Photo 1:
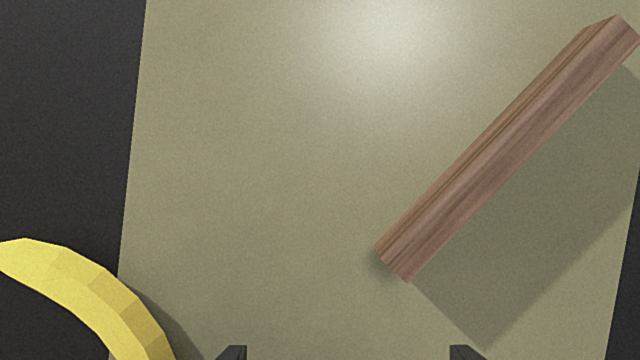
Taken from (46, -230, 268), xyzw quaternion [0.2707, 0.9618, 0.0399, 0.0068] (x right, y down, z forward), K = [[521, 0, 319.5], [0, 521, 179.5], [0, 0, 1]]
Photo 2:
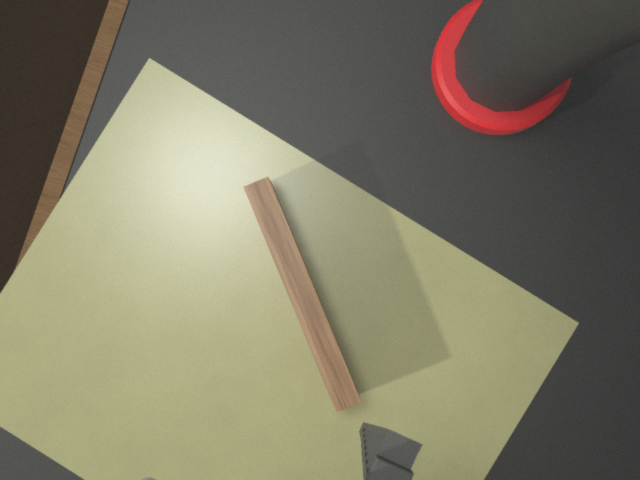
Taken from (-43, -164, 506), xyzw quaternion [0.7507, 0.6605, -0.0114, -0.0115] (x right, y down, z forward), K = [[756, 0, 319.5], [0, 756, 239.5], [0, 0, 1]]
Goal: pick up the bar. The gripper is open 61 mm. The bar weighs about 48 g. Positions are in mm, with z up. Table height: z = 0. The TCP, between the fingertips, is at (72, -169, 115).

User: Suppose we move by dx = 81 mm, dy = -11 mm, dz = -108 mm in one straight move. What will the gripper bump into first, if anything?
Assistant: The banana

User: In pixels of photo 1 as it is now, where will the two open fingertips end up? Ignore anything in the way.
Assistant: (128, 330) and (247, 330)

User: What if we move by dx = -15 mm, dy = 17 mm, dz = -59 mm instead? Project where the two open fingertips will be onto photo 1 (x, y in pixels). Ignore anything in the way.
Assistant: (317, 311) and (463, 310)

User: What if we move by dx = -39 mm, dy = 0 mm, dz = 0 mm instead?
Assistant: (357, 288) and (561, 287)

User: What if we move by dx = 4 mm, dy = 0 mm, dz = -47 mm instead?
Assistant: (255, 308) and (410, 308)

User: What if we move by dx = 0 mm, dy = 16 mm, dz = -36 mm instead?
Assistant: (282, 350) and (446, 350)

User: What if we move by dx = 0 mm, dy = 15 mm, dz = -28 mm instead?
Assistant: (280, 356) and (450, 356)

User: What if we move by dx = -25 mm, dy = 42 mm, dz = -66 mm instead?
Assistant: (369, 342) and (510, 342)
